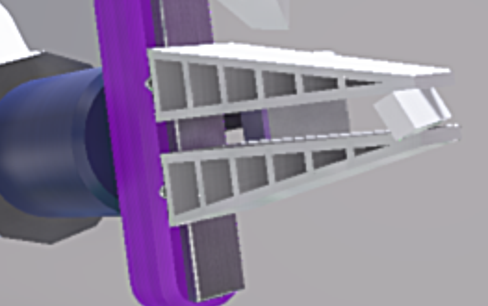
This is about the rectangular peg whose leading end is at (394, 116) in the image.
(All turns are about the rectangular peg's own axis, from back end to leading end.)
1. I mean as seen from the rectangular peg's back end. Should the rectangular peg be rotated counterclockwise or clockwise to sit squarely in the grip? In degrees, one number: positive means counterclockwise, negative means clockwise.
26

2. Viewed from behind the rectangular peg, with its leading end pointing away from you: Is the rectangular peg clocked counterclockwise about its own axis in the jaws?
No

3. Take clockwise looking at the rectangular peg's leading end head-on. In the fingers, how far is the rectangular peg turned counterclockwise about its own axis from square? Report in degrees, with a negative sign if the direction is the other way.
26
